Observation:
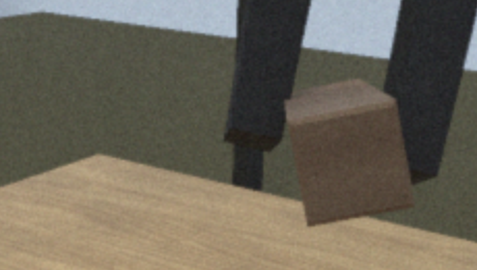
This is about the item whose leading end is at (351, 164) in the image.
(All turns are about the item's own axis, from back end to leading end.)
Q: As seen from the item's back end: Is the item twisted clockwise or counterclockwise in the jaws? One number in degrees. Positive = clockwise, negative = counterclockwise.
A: +25
